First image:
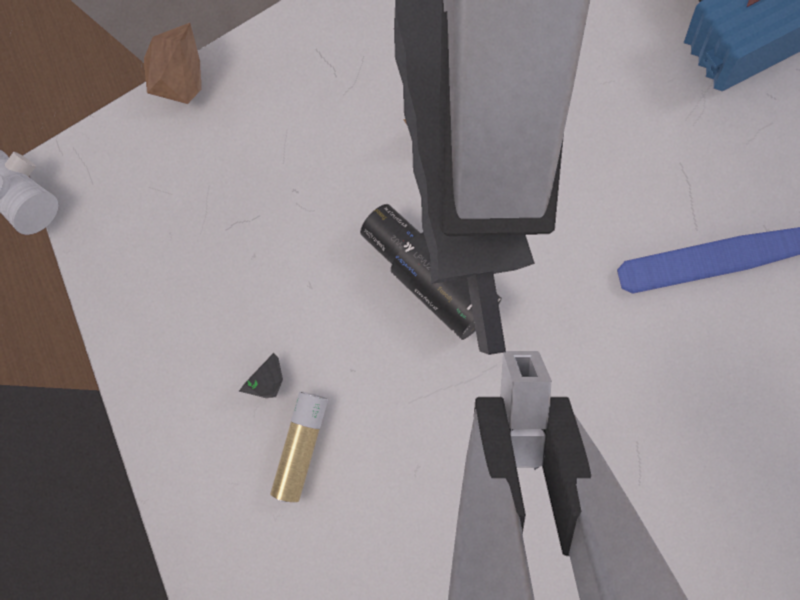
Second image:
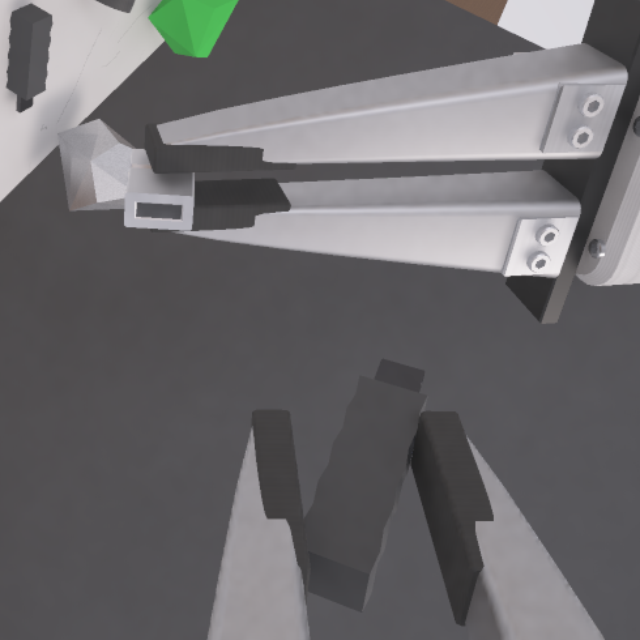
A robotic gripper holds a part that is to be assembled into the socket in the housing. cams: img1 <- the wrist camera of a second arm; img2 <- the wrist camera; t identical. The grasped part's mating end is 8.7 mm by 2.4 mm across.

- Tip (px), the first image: [492, 352]
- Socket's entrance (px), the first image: [526, 365]
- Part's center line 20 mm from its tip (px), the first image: [469, 211]
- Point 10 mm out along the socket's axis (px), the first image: [529, 326]
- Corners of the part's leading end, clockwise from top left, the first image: [479, 351], [494, 349], [505, 352], [489, 355]
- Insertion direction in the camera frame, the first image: [0.00, 0.93, 0.38]
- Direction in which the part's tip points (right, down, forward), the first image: [0.16, 0.99, -0.02]
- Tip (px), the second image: [402, 368]
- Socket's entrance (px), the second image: [158, 211]
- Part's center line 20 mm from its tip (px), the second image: [377, 442]
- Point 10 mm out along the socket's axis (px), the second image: [156, 235]
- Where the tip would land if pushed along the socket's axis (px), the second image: [376, 286]
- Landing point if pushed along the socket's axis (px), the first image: [482, 519]
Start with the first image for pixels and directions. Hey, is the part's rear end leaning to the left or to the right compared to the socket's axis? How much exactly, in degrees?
Left, 13 degrees
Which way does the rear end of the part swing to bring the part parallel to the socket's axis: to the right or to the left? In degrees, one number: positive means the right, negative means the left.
13
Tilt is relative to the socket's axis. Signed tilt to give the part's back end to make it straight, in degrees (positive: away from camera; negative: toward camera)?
-21°
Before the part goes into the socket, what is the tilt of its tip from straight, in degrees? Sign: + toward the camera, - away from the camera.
+21°
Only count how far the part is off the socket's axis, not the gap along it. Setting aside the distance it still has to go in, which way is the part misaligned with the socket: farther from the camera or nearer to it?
Nearer
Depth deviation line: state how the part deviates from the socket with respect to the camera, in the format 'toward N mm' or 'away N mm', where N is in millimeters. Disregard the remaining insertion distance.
toward 53 mm
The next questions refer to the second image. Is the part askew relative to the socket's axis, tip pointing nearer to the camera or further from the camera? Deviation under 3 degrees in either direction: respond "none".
Nearer
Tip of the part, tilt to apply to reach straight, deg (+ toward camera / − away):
-4°
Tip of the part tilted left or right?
Right
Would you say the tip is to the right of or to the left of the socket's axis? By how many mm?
Right, 46 mm
